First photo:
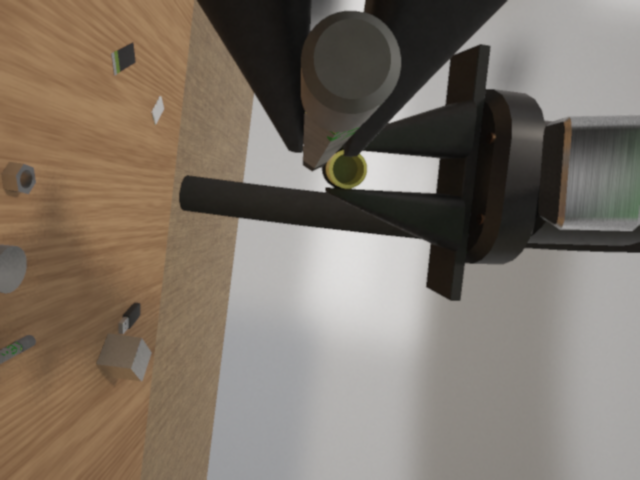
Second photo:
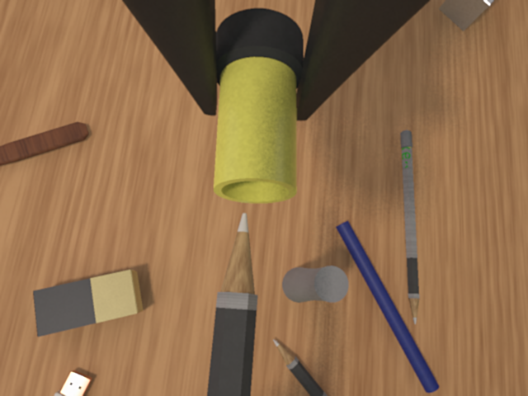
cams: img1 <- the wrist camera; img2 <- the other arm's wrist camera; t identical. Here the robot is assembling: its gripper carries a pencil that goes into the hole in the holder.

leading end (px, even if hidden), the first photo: [311, 162]
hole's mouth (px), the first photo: [348, 169]
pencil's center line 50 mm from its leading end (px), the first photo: [316, 152]
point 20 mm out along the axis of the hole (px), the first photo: [354, 169]
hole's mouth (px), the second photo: [255, 192]
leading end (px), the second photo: [244, 213]
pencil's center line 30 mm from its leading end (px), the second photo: [231, 365]
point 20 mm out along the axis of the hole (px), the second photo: [251, 308]
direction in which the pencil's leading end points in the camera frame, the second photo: [0.07, -0.95, 0.30]
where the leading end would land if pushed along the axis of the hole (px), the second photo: [244, 211]
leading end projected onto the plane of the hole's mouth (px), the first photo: [311, 162]
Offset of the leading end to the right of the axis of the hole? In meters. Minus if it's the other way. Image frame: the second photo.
-0.0019
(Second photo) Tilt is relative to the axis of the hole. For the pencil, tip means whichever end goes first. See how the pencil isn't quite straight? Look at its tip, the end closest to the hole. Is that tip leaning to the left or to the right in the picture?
Right
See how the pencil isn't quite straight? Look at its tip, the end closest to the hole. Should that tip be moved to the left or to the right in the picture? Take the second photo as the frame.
Left
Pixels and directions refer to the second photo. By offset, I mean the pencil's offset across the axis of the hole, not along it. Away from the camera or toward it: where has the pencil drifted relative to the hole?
Away from it
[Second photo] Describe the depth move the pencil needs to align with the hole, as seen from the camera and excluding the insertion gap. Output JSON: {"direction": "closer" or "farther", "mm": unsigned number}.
{"direction": "closer", "mm": 14.1}
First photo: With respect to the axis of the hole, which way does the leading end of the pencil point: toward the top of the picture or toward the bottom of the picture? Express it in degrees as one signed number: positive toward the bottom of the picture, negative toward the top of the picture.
2.8
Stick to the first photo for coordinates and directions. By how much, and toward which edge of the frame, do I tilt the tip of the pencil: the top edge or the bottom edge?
2.8° toward the top edge
